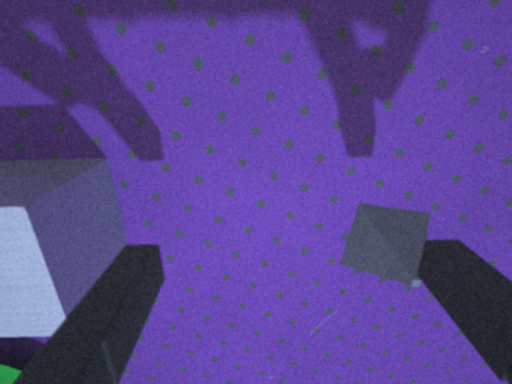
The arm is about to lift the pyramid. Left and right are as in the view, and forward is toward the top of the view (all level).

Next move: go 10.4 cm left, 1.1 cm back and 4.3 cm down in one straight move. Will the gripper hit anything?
Yes.
